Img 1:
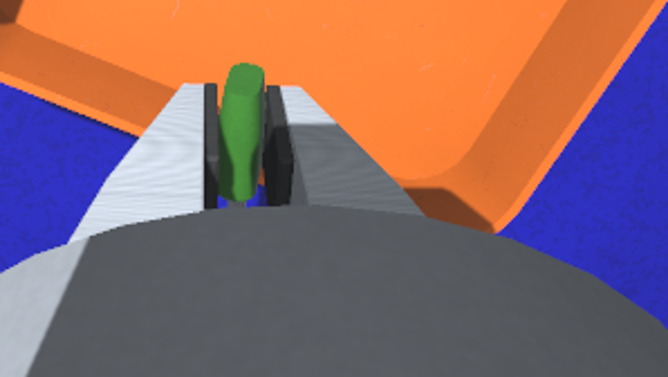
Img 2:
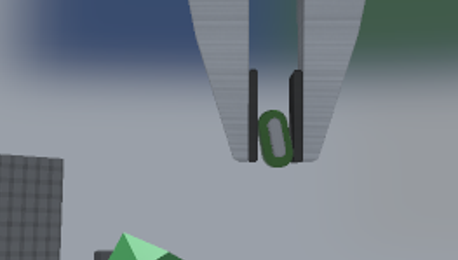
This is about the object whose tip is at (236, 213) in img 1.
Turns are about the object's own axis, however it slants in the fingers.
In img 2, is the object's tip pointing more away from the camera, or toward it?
toward
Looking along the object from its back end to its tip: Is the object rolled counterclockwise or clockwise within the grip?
clockwise
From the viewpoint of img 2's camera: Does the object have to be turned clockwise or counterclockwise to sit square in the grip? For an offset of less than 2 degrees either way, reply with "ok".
clockwise
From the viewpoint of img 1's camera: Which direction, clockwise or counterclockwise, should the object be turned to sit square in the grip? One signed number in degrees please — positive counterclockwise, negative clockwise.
11
